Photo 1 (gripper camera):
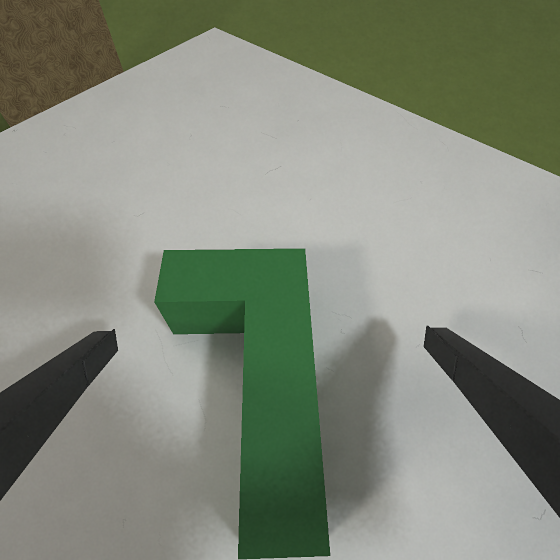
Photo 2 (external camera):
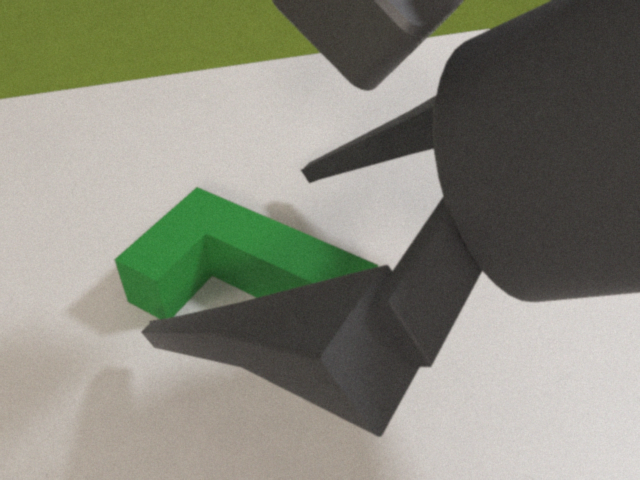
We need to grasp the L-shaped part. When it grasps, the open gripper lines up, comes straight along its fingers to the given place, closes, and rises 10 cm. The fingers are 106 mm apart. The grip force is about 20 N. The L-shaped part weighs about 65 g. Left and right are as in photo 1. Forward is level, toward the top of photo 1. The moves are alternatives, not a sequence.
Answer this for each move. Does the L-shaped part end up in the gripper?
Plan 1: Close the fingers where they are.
Yes
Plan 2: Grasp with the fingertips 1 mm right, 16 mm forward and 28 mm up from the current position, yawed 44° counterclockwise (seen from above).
No
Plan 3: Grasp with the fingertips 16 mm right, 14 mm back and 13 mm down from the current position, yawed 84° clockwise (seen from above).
Yes
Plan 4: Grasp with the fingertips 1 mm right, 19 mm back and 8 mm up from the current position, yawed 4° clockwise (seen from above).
Yes
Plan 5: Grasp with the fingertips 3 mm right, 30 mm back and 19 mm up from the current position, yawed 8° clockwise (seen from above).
No
